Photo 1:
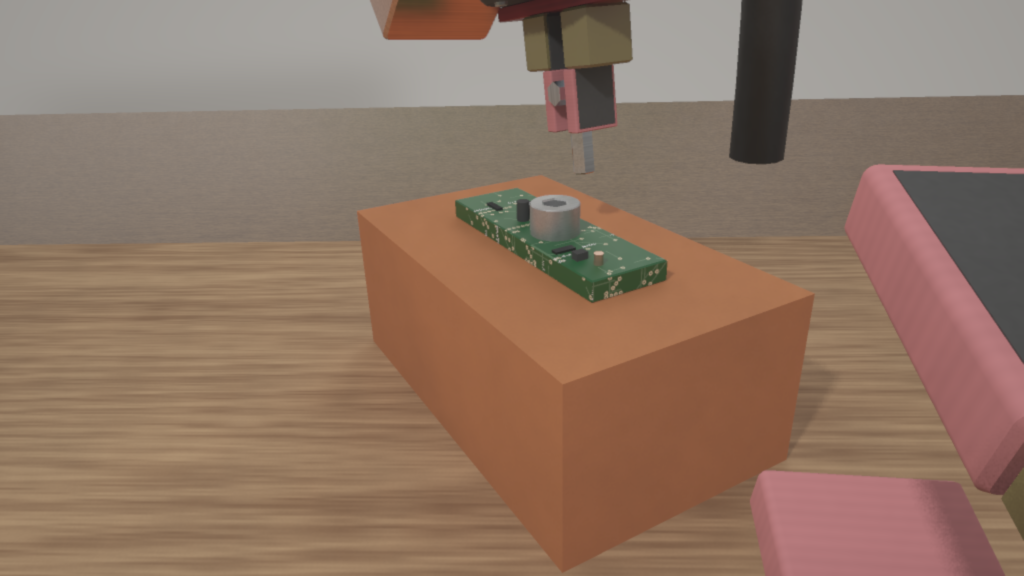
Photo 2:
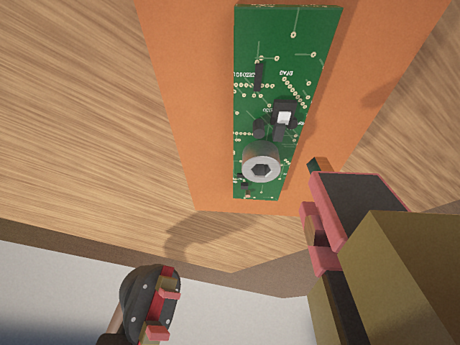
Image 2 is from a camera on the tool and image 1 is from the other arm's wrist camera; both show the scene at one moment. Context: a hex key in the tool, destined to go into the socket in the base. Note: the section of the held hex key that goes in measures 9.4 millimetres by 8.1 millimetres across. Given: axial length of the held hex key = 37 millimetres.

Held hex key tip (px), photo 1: (584,172)
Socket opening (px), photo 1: (555,202)
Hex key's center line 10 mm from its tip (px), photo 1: (582,148)
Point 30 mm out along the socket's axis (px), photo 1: (554,124)
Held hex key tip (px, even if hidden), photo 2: (317,163)
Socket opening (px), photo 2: (261,170)
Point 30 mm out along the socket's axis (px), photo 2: (264,228)
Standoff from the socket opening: 5 mm
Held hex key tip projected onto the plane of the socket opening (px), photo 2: (314,155)
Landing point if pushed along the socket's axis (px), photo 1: (584,185)
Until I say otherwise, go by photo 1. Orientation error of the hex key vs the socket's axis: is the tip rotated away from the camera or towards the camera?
Towards
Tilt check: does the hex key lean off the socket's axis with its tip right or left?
Right
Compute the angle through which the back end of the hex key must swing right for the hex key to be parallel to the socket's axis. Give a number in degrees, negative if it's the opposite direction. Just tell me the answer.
5.2
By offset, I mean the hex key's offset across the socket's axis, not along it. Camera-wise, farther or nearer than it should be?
Farther
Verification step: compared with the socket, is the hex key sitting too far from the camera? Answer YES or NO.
YES
